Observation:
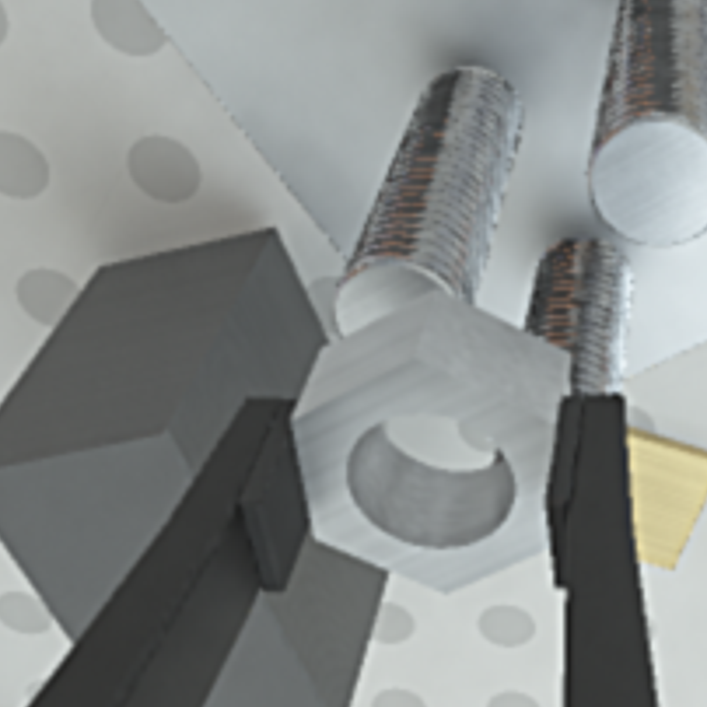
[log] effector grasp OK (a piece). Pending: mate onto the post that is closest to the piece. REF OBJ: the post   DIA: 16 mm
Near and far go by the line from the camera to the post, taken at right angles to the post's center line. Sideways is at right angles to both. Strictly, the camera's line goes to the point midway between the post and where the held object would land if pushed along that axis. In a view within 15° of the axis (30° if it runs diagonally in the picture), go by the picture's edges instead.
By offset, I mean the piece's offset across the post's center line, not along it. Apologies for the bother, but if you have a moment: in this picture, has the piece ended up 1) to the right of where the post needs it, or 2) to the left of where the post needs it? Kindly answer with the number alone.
1
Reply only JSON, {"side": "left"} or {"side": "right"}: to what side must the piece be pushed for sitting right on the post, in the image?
{"side": "left"}
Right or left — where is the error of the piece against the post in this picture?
Right
